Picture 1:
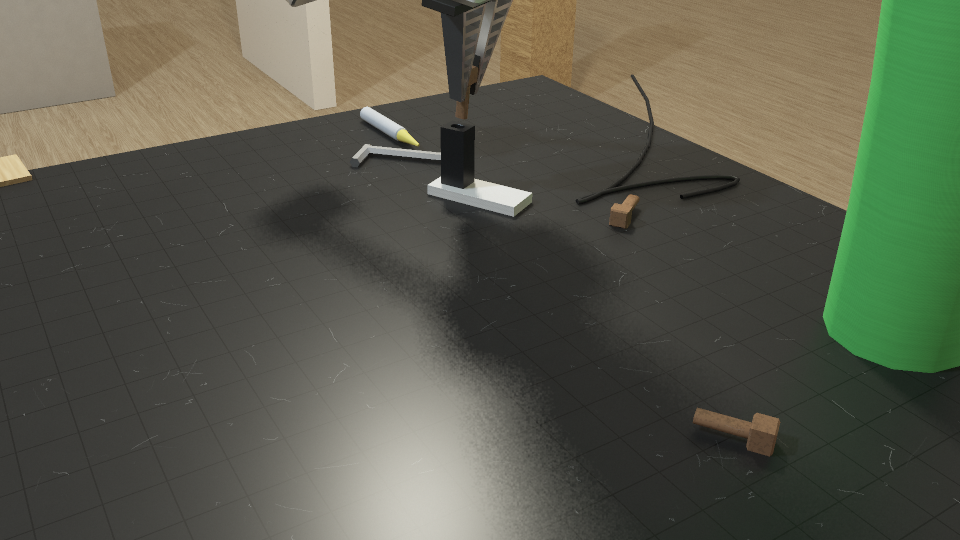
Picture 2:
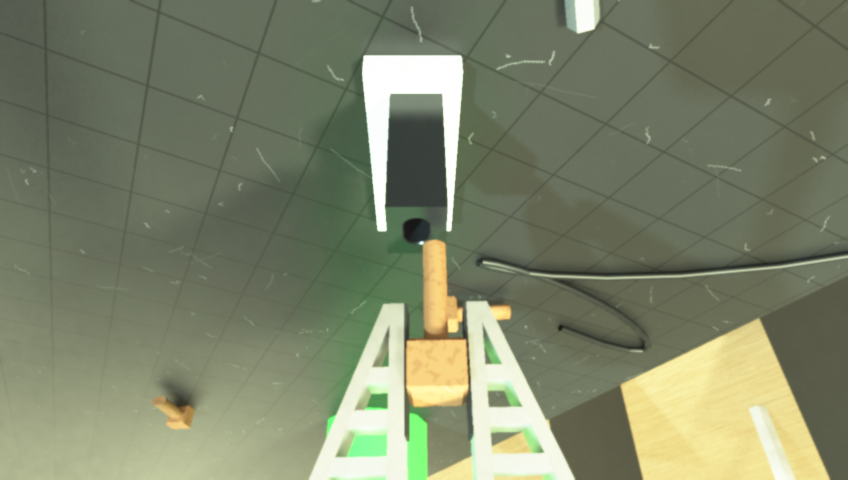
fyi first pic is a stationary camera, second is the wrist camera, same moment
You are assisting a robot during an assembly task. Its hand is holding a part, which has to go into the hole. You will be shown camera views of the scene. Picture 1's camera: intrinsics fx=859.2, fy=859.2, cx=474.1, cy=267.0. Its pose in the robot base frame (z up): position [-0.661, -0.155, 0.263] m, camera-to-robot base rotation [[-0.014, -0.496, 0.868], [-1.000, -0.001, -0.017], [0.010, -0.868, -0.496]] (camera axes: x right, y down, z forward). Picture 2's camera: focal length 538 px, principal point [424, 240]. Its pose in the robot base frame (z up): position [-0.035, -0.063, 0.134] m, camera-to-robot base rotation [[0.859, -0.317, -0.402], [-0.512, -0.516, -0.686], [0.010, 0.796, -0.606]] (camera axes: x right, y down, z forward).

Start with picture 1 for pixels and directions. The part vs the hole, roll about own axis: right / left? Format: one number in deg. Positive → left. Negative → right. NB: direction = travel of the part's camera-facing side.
-2

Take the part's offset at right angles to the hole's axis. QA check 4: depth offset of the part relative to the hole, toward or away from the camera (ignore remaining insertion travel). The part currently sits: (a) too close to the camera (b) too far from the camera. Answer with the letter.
b

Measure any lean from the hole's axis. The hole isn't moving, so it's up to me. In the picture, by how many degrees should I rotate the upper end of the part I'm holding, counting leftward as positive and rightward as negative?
5°

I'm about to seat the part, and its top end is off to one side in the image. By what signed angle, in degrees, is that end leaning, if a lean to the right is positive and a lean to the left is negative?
5°

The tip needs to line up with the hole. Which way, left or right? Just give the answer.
Left

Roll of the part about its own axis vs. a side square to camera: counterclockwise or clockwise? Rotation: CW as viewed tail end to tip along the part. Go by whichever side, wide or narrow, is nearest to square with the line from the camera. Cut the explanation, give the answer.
Clockwise
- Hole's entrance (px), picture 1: [457, 126]
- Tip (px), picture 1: [461, 117]
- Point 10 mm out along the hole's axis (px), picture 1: [457, 112]
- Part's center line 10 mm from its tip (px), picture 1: [462, 103]
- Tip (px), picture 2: [434, 249]
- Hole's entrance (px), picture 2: [416, 231]
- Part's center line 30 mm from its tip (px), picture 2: [437, 368]
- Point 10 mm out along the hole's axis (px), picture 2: [416, 264]
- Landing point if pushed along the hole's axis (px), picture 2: [433, 232]
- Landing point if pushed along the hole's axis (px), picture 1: [461, 124]
